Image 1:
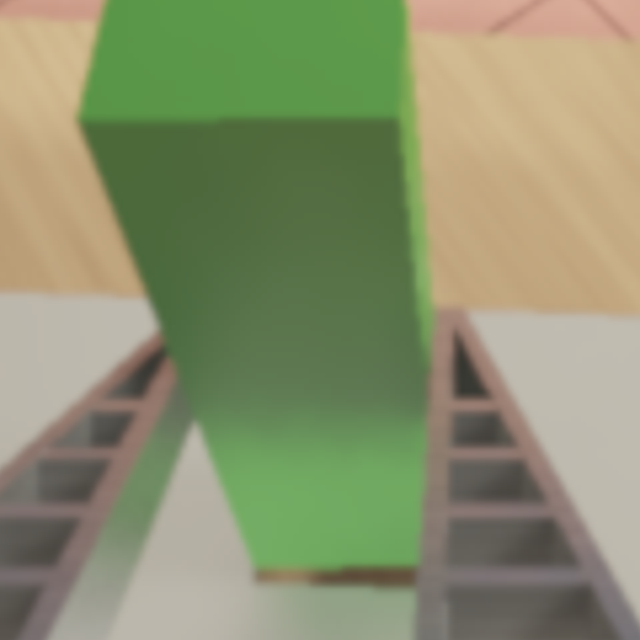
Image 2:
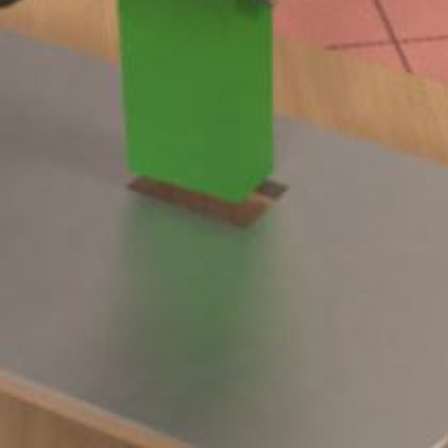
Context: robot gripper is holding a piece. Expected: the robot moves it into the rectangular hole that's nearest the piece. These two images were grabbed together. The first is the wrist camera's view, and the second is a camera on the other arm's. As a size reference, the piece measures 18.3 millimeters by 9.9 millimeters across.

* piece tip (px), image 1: (352, 514)
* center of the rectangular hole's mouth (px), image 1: (364, 521)
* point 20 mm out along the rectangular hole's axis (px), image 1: (347, 454)
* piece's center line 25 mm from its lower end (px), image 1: (328, 408)
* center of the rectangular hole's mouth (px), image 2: (208, 187)
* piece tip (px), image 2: (201, 171)
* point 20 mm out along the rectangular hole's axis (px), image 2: (200, 68)
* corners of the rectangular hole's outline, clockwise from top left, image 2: (124, 188), (173, 148), (290, 186), (245, 229)
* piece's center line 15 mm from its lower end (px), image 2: (198, 79)
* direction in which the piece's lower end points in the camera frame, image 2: [-0.08, 0.83, 0.54]
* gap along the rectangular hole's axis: 0.25 cm
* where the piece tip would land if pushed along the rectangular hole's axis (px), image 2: (202, 185)
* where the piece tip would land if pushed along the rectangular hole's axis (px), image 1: (354, 521)

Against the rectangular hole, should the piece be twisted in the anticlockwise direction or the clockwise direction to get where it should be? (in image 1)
clockwise

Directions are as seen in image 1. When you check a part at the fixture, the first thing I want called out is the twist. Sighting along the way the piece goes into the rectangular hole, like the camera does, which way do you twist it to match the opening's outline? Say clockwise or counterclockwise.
clockwise

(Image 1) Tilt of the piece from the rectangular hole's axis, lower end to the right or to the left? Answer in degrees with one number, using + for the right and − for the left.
-1

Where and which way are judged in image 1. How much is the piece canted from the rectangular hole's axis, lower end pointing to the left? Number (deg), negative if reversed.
+1

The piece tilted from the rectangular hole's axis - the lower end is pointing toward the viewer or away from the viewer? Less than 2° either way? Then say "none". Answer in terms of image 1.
toward

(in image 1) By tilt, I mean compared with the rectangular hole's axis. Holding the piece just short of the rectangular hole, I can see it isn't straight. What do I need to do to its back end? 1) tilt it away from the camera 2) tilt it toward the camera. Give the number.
2
